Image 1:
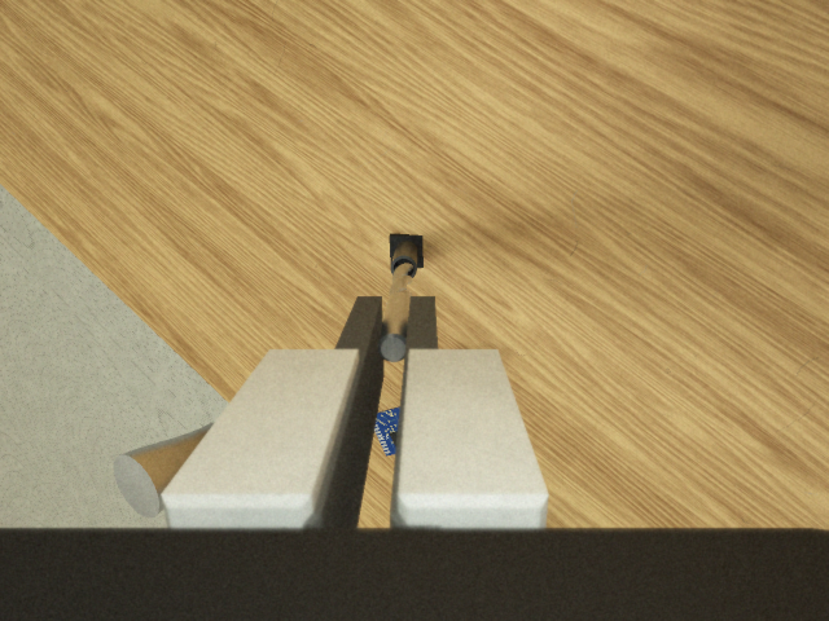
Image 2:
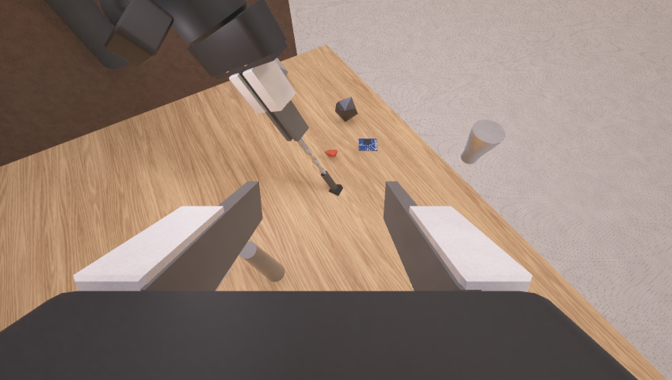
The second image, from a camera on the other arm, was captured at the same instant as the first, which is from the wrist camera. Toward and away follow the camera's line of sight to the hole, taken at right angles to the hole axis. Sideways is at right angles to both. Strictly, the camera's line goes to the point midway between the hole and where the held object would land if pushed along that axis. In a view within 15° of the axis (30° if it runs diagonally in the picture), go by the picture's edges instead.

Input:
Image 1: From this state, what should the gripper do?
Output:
It's lined up and straight, so slide it straight in.

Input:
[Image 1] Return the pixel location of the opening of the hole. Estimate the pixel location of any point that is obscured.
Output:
(403, 268)

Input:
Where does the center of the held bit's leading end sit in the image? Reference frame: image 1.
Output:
(403, 268)

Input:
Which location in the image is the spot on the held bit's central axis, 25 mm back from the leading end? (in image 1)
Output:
(401, 284)

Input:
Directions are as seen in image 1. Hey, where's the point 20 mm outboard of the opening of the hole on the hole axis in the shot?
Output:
(401, 281)

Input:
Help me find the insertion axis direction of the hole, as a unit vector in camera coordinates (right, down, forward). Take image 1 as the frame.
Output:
[0.00, -0.32, 0.95]

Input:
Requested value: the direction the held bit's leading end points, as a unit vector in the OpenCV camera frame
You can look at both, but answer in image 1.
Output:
[-0.01, -0.32, 0.95]

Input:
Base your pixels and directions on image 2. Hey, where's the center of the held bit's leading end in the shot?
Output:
(323, 173)

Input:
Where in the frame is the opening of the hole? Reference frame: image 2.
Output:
(324, 173)

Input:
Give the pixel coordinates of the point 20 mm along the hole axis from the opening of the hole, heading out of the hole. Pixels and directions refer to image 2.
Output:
(316, 163)

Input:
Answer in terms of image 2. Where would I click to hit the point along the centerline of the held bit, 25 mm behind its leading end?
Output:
(314, 160)

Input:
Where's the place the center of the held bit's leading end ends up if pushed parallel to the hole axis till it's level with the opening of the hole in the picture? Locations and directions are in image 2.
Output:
(324, 173)

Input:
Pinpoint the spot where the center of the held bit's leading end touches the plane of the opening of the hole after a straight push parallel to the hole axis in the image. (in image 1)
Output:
(403, 268)
